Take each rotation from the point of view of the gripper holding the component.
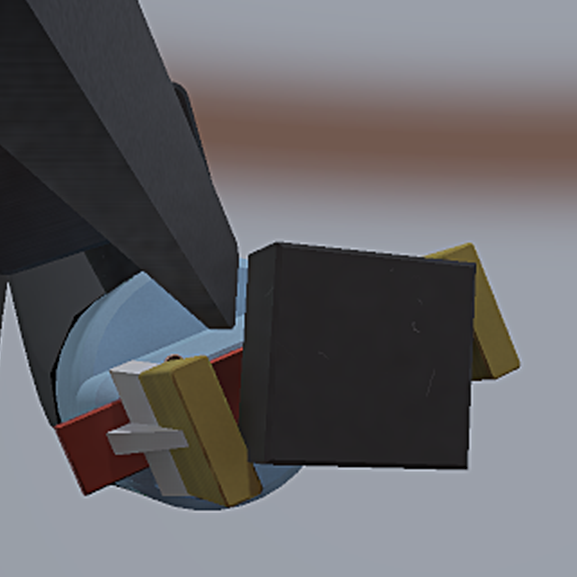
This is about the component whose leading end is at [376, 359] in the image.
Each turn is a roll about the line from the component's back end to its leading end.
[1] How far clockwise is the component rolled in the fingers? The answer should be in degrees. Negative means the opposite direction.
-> -27

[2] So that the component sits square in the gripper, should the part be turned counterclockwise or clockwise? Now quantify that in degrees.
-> 27° clockwise
